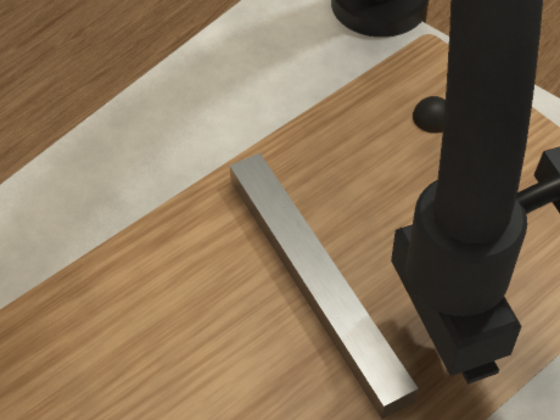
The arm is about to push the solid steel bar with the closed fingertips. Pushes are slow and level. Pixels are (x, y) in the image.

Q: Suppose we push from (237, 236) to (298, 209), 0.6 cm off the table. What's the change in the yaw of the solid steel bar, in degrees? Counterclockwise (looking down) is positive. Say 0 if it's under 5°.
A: -18
